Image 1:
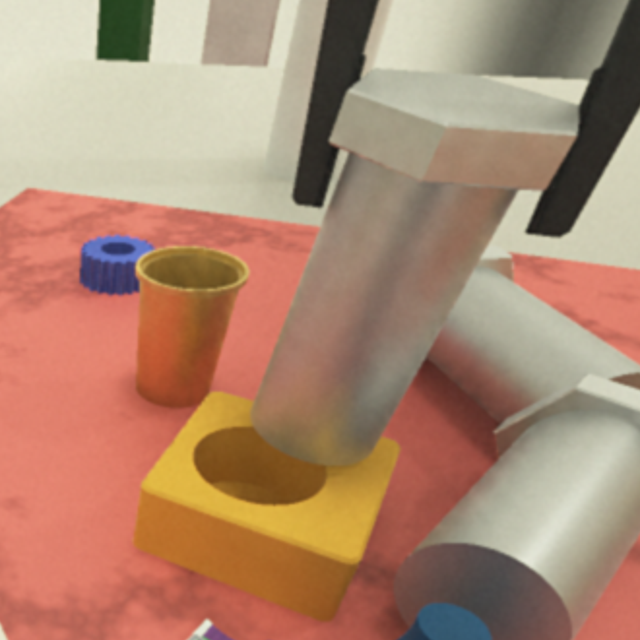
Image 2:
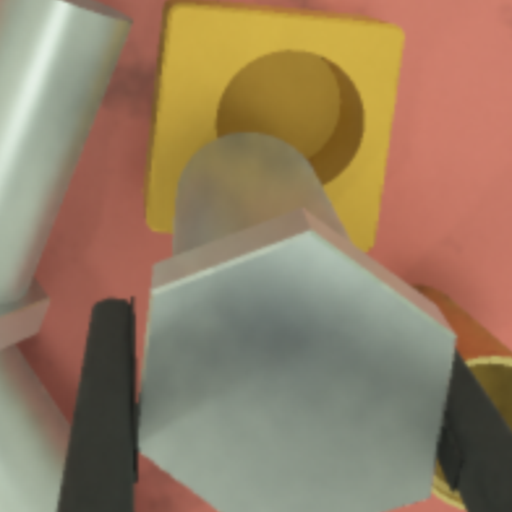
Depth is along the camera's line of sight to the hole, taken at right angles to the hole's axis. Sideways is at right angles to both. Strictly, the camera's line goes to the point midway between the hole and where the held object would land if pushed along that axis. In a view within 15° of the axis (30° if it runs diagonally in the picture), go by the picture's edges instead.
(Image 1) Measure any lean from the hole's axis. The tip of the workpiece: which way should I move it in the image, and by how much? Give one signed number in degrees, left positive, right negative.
-5.3°
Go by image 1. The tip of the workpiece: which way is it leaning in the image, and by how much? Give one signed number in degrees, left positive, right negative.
5.3°
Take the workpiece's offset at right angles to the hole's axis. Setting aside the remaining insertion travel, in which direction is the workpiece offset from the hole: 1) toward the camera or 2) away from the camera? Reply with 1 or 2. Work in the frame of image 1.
2
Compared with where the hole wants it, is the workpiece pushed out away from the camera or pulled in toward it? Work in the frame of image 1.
Pushed out
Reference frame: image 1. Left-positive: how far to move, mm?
9.4 mm
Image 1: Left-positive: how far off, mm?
-9.4 mm
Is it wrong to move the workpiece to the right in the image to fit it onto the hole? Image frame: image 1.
Yes
